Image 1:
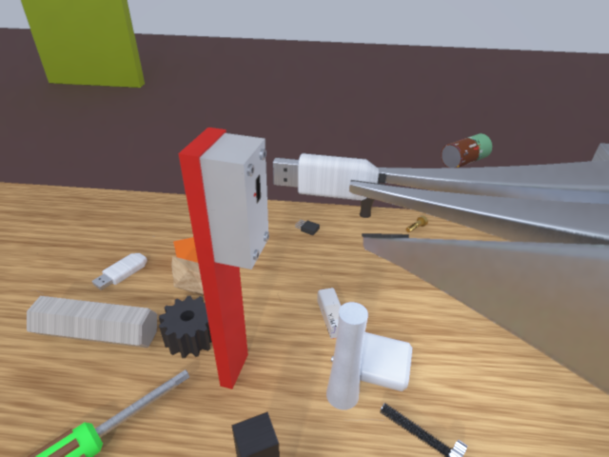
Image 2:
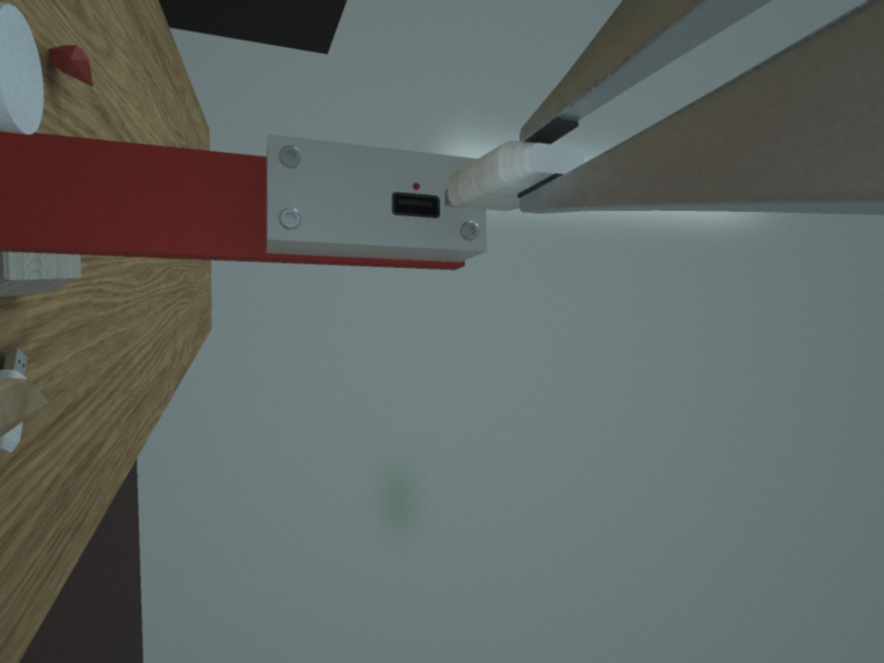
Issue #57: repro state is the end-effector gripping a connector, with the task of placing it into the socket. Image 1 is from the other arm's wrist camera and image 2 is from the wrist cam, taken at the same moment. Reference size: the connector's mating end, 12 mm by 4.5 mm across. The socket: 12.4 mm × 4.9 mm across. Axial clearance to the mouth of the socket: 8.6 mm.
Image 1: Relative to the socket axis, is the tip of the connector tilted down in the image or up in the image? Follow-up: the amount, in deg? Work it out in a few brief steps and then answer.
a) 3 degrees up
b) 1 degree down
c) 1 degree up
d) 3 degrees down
Tip at (274, 171)
30 mm back along its center line: (338, 177)
If it were straight, that would be at (337, 181)
The difference has a component of 3.6 px up in the image
At about 2.22 px/mm, that's 3.6 / 2.22 = 1.6 mm
Its back end leans asin(1.6 / 30) = 3° that way, so its tip points down in the image
Answer: d
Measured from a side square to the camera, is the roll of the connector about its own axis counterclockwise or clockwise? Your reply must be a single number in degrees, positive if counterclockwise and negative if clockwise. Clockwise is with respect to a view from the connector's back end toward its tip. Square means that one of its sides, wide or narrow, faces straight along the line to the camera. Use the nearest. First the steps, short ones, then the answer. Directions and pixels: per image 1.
Across its tip, its midline runs from (274, 159) to (274, 182)
Square to the camera, that would run from (275, 158) to (273, 184)
So it's rolled about 30° counterclockwise
Answer: +30
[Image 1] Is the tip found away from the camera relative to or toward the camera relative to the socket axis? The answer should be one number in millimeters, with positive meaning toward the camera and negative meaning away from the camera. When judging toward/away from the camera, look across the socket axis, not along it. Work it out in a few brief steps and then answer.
Image 1: tip at (274, 171), socket at (258, 189)
Image 2: tip at (465, 199), socket at (416, 205)
Let g be the gap along the axis, d the offset away from image 1's camera, and s the offset downward in image 1
s ≈ -9.5 mm
In image 1 it looks 6.1 mm out along the axis: 0.95 g + 0.32 d + 0.01 s = 6.1
In image 2 it looks 10.9 mm out along the axis: 0.38 g - 0.9 d - 0.23 s = 10.9
Solving: g = 8.6 mm, d = -6.1 mm
Answer: +6.1
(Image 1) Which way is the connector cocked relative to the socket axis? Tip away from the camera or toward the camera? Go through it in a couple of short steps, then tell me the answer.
If it were straight, the connector would be seen about 73° from end-on
It's seen about 79° from end-on
Its back end leans 79 - 73 = 6° away from the camera, so its tip points toward the camera
Answer: toward
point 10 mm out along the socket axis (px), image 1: (277, 192)
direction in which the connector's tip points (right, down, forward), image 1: [-0.99, -0.11, 0.11]
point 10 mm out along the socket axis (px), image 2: (426, 195)
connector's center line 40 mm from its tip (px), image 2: (538, 168)
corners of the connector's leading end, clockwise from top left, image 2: (444, 189), (485, 193), (485, 210), (444, 206)
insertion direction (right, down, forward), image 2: [-0.33, 0.03, 0.94]
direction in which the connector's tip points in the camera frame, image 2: [-0.33, -0.07, 0.94]
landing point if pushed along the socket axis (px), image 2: (454, 207)
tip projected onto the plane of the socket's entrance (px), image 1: (257, 168)
